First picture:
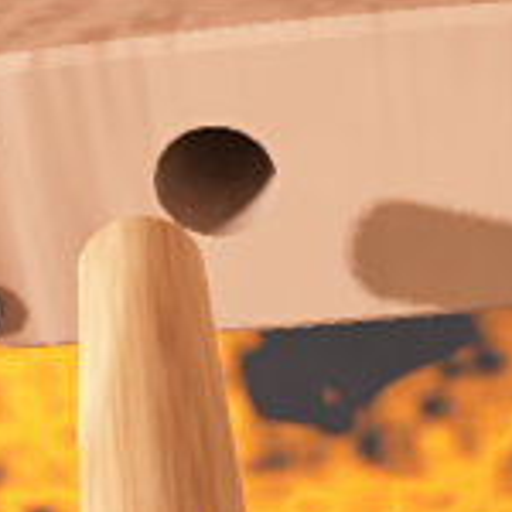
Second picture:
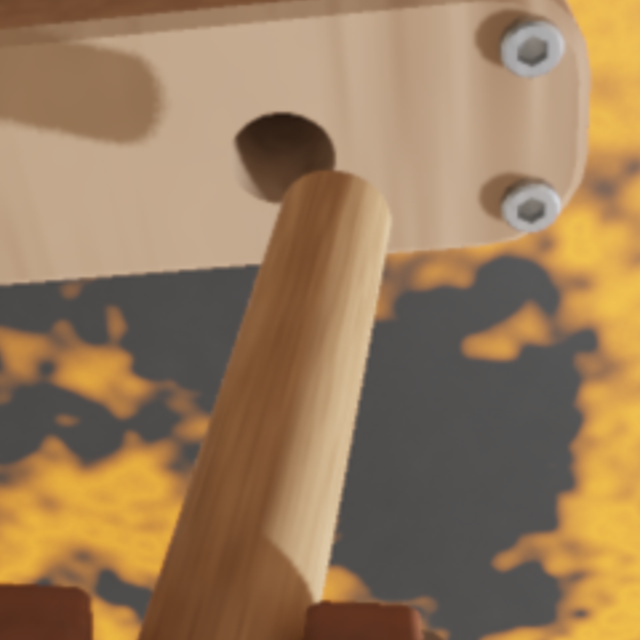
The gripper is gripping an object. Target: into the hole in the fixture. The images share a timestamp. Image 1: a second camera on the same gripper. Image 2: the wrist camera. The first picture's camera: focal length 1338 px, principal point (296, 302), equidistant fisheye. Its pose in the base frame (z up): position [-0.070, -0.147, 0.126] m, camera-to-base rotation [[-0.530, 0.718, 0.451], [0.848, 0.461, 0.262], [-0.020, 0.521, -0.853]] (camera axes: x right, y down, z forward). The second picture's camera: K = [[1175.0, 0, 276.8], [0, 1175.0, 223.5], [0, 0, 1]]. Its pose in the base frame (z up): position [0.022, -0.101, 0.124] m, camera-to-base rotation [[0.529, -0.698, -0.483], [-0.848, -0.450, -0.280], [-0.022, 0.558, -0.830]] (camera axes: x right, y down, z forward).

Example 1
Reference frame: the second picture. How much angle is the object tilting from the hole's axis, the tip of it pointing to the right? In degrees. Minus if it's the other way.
9.2

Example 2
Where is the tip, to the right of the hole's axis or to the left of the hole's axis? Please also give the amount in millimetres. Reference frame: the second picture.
right, 4.6 mm

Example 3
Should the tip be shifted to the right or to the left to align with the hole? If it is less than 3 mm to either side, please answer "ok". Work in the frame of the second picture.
left

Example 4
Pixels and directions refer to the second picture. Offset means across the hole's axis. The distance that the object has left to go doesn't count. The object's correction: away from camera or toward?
Away from the camera.

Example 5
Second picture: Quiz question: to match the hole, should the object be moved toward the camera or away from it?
Away from it

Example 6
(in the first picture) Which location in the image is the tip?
(141, 272)

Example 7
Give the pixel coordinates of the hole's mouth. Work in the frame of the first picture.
(215, 182)

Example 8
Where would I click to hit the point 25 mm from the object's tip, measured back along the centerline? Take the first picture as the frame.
(160, 489)

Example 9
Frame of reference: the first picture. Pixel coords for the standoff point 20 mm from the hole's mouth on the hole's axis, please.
(193, 316)

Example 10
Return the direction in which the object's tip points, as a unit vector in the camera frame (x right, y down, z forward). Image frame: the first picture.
[-0.14, -0.51, 0.85]

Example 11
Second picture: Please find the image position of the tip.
(335, 217)

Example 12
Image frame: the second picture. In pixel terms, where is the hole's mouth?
(282, 159)

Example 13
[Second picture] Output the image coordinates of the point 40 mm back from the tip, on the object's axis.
(232, 618)

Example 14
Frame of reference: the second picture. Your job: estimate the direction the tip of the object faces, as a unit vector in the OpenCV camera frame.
[0.18, -0.55, 0.81]

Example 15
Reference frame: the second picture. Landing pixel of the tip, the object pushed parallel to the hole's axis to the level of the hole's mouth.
(332, 145)

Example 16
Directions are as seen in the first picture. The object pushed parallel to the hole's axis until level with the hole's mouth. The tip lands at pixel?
(159, 198)

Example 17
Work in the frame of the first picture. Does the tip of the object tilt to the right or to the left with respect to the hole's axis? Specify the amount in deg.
left, 8.9°

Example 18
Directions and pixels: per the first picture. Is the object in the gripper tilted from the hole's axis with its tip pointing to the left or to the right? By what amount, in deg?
left, 8.9°
